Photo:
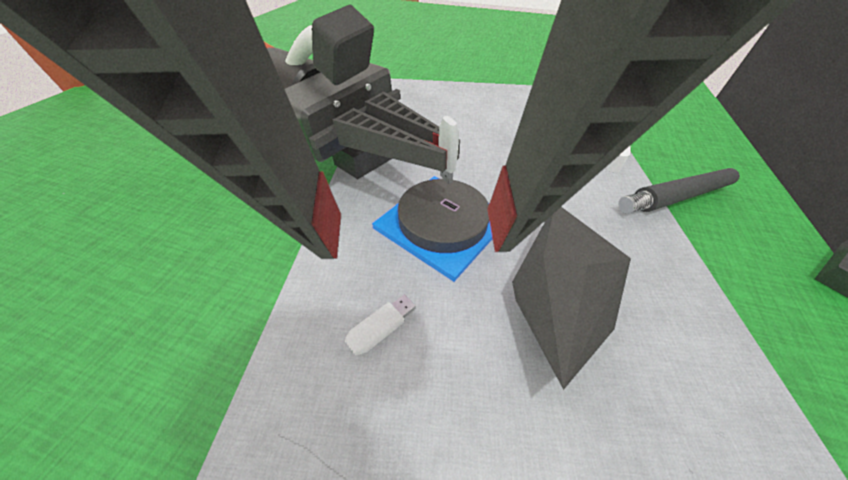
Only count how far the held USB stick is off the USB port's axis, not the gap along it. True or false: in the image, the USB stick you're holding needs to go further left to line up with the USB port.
False

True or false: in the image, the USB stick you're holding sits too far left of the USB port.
True

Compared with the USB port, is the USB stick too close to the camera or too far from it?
Too far

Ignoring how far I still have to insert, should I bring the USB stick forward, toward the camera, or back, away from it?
I should bring it forward.

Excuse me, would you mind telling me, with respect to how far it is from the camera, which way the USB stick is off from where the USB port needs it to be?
Too far from the camera

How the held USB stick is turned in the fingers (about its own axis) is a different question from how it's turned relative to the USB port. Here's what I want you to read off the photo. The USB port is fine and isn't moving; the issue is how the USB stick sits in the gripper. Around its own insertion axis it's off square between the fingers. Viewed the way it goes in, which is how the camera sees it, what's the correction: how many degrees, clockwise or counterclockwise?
20.7 degrees counterclockwise

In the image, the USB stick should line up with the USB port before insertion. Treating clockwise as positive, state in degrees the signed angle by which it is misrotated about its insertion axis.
+20.9°

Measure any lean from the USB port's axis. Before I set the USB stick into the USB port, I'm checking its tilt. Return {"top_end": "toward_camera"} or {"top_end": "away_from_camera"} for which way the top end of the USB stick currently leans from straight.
{"top_end": "toward_camera"}
